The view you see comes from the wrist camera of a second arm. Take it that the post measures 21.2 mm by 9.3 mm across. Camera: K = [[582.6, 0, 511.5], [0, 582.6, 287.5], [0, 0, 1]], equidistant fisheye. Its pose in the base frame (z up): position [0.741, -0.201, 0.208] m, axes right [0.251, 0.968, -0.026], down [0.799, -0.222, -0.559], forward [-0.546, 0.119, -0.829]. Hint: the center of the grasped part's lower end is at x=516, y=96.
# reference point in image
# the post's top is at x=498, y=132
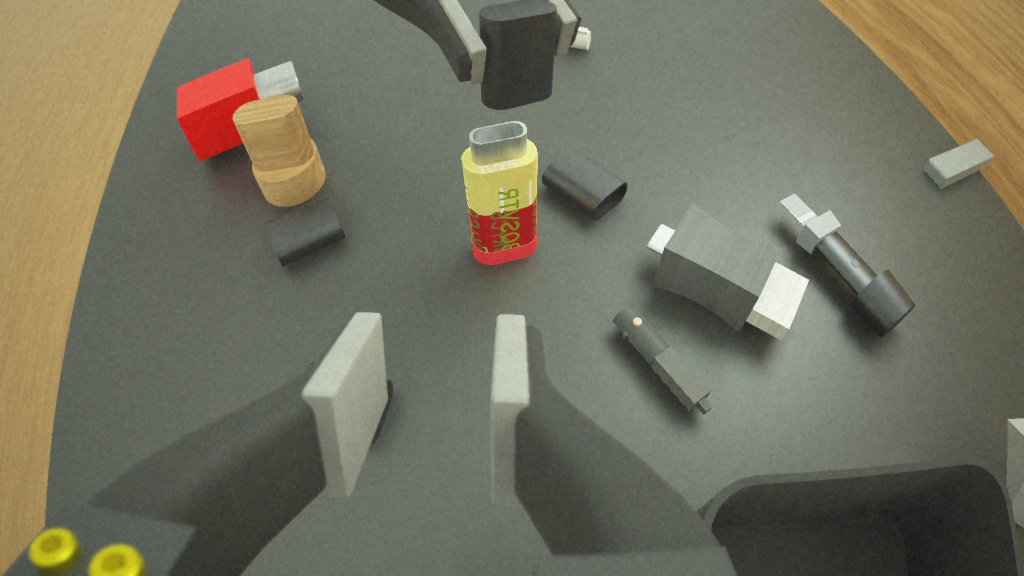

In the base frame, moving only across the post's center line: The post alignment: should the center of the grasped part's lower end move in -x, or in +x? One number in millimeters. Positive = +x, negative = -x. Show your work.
Move right ≈ -7.1 mm, along [0.22, 0.98, 0.00]
Move away from the camera ≈ -0.8 mm, along [-0.98, 0.22, 0.00]
x: -7.1 × 0.22 + -0.8 × -0.98 = -0.8 mm
Answer: -0.8
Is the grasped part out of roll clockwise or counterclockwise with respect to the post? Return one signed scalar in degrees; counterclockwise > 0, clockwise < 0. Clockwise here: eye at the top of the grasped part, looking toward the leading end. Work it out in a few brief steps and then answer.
Across its leading end, its midline runs from x=483, y=104 to x=548, y=88
Matched to the post, that would run from x=480, y=100 to x=551, y=92
So it's rolled about 12° counterclockwise
Answer: +12
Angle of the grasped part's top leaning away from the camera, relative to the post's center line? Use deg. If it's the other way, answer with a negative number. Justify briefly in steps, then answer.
If it were straight, the grasped part would be seen about 53° from end-on
It's seen about 59° from end-on
Its top leans 59 - 53 = 6° away from the camera, so its leading end points towards the camera
Answer: +6
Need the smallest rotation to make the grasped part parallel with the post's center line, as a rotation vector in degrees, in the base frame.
[4, 5, 0]
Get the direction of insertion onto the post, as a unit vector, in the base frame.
[0.00, 0.00, -1.00]
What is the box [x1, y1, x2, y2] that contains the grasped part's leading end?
[481, 82, 551, 110]
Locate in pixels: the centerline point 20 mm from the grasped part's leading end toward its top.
x=517, y=44
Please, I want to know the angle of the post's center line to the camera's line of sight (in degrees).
49
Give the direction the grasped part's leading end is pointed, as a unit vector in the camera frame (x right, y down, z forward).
[-0.01, 0.64, 0.76]
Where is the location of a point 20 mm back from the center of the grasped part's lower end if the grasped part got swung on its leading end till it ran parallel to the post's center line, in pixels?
x=515, y=48
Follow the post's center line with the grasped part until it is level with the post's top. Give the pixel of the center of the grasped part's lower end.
x=517, y=130
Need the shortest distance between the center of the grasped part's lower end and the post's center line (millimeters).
7.2
